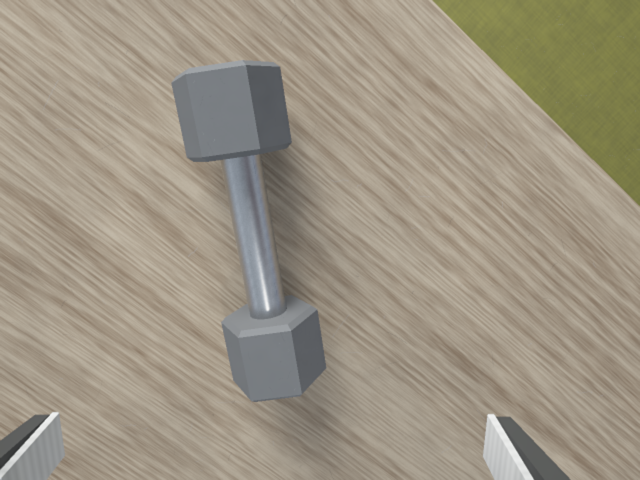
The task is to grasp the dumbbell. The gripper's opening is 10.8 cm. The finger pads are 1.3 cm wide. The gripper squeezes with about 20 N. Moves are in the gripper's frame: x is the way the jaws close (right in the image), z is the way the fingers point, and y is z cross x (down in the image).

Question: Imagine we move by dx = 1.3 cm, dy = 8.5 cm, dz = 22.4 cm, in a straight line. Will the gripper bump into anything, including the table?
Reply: Yes
